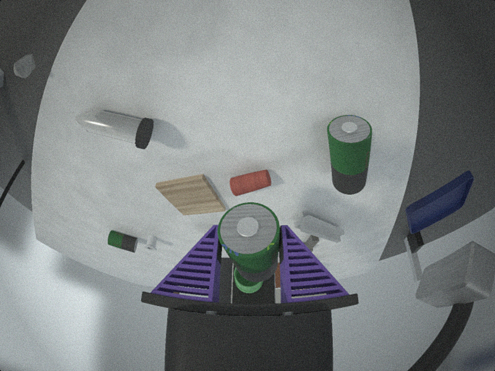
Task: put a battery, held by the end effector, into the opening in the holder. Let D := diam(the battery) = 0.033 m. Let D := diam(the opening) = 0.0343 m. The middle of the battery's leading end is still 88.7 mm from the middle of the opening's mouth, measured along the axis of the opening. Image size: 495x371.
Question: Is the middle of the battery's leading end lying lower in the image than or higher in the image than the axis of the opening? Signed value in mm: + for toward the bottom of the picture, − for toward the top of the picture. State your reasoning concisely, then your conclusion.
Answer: Tip at (257, 262), opening at (248, 273)
Gap along the axis ≈ 88.7 mm
Pushed straight in, it lands at (254, 279)
Its miss has a component of 6.3 px toward the bottom of the picture
Scale that way ≈ 0.77 px/mm
Offset = 6.3 / 0.77 = 8.2 mm
=> +8.2
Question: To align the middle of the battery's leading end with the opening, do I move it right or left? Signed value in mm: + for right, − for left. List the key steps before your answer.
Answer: Tip at (257, 262), opening at (248, 273)
Gap along the axis ≈ 88.7 mm
Pushed straight in, it lands at (254, 279)
Its miss has a component of 5.6 px right
Scale that way ≈ 0.82 px/mm
Offset = 5.6 / 0.82 = 6.8 mm
=> -6.8
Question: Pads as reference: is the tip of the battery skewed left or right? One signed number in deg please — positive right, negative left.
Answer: +6
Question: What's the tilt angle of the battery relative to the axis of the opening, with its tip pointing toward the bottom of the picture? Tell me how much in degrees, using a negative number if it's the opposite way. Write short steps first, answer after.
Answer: Tip at (257, 262)
50 mm back along its center line: (250, 236)
If it were straight, that would be at (260, 240)
The difference has a component of 5.0 px toward the top of the picture
At about 1.63 px/mm, that's 5.0 / 1.63 = 3.1 mm
Its tail end leans asin(3.1 / 50) = 4° that way, so its tip points toward the bottom of the picture
=> +4
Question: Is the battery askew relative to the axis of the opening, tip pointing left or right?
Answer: Right
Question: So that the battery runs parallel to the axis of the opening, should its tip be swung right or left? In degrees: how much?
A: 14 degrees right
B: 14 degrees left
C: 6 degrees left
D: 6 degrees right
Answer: C
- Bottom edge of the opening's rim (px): (248, 286)
